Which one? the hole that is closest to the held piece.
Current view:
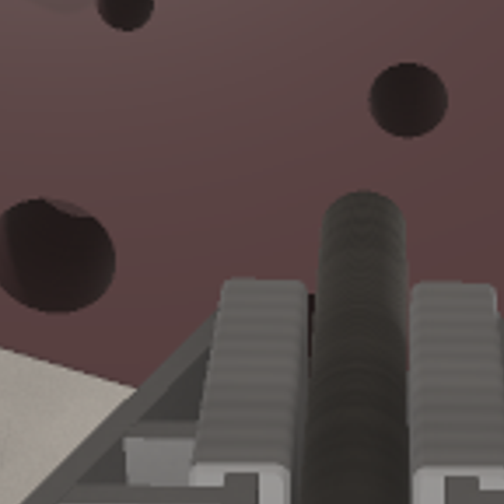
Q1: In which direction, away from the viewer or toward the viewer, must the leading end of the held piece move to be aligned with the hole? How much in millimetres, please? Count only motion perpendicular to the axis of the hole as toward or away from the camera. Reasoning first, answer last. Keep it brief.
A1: Tip at (363, 226), hole at (408, 100)
Gap along the axis ≈ 26.8 mm
Pushed straight in, it lands at (368, 115)
Its miss has a component of 15.1 px away from the viewer
Scale that way ≈ 8.81 px/mm
Offset = 15.1 / 8.81 = 1.7 mm
Answer: toward, 1.7 mm

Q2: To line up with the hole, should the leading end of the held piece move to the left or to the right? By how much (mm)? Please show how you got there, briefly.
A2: Tip at (363, 226), hole at (408, 100)
Gap along the axis ≈ 26.8 mm
Pushed straight in, it lands at (368, 115)
Its miss has a component of 39.8 px to the left
Scale that way ≈ 9.38 px/mm
Offset = 39.8 / 9.38 = 4.2 mm
Answer: right, 4.2 mm
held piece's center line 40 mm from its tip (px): (355, 461)
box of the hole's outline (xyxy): [368, 62, 447, 137]
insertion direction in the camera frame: [-0.01, -0.54, 0.84]
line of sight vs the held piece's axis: 26 deg
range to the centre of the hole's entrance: 19.1 cm
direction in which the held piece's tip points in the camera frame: [-0.01, -0.53, 0.85]
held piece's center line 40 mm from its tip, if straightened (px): (354, 462)
